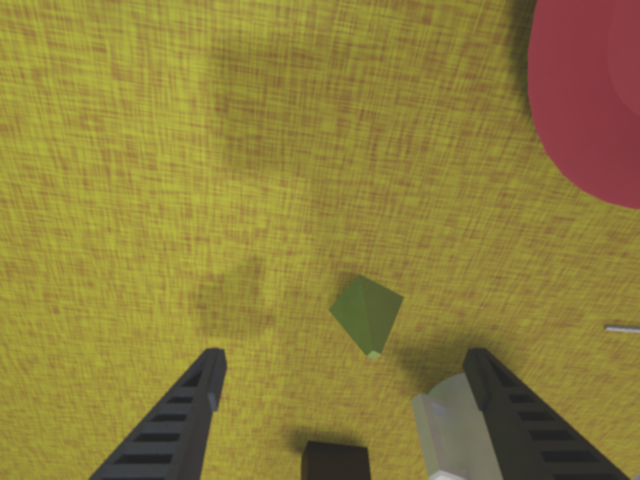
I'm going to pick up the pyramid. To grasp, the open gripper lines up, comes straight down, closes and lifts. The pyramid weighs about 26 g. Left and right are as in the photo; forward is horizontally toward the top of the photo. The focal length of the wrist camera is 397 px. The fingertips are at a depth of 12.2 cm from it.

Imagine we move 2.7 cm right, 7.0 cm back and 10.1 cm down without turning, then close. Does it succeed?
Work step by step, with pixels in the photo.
Open fingertips: (316, 300) and (434, 300)
Their height above the table: 2.9 cm
Way in: clear.
Between the pads: nothing. They close 1.3 cm to the side of it.
Answer: No.
